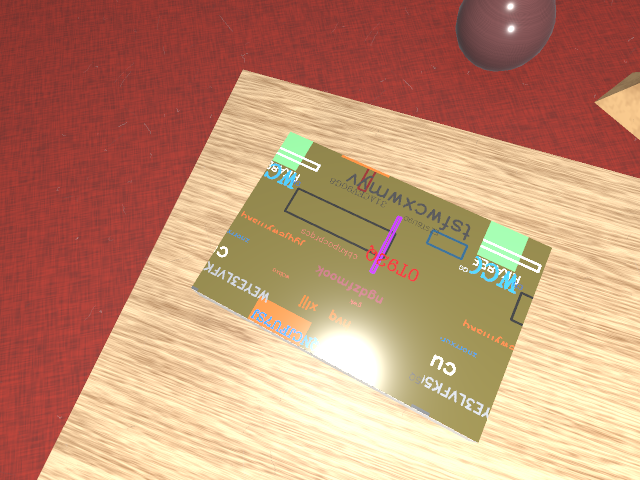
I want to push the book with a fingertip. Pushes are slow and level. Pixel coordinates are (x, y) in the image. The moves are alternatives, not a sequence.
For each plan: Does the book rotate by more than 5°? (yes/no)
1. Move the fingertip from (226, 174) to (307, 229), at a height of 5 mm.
no
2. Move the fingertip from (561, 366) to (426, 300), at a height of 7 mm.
no
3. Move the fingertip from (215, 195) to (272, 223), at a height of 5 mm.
no
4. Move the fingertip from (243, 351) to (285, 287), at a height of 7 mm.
yes
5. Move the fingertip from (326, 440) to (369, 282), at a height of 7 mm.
no
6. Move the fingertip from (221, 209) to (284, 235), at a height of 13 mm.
no
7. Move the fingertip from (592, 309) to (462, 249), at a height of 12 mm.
yes
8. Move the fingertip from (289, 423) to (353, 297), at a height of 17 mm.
no
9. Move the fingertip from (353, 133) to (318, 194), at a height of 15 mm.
yes
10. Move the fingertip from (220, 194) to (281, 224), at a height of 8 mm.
no
